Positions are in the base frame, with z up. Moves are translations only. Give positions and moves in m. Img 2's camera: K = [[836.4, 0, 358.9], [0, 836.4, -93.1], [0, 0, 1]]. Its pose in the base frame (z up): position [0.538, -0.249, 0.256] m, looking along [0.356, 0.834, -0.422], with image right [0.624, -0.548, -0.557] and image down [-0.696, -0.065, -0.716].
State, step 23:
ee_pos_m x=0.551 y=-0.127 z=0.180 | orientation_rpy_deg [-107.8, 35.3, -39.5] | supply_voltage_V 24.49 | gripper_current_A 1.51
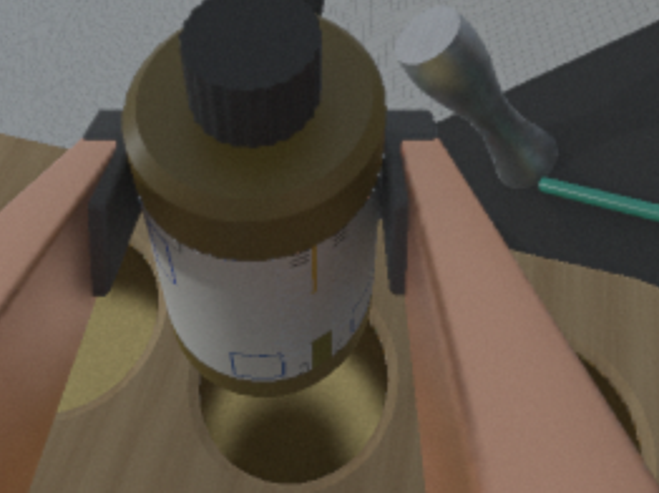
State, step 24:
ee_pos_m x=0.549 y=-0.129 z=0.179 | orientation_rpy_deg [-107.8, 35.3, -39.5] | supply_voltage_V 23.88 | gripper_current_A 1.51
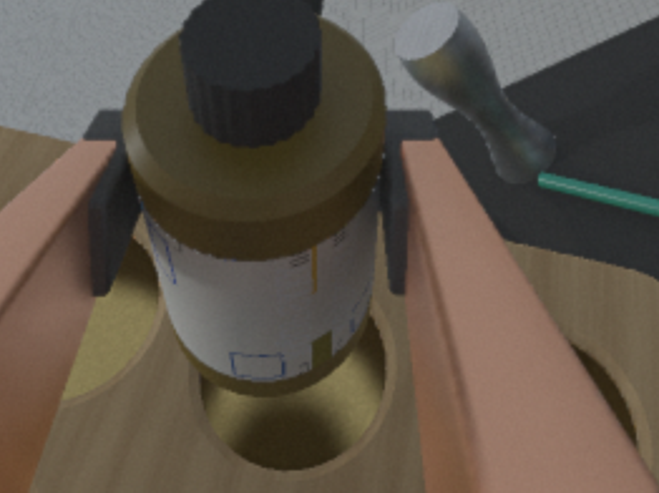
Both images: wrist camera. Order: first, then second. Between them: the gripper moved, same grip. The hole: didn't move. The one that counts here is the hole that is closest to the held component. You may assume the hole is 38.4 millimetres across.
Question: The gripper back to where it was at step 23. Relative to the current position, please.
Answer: x=0.002 y=0.002 z=0.001

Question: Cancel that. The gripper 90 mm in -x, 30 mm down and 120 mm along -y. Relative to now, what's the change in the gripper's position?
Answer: x=-0.090 y=-0.120 z=-0.030

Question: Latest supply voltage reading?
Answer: 23.88 V
